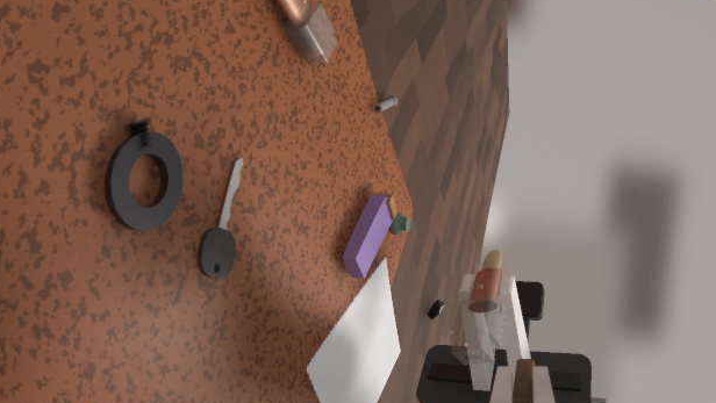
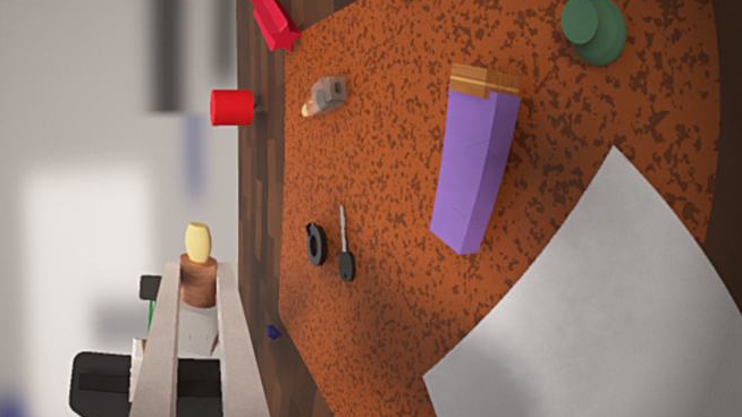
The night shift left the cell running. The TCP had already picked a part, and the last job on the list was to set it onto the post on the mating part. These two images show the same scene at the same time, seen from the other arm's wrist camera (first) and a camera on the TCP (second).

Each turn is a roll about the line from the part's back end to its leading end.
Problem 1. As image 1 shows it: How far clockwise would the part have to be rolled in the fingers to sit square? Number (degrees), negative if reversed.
20

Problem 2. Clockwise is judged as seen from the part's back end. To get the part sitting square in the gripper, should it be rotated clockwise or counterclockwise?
counterclockwise

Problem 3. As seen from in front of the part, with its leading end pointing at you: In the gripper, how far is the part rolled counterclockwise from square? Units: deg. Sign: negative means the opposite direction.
20

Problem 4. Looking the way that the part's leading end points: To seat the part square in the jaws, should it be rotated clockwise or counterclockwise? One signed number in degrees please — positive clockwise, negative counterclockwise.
-20
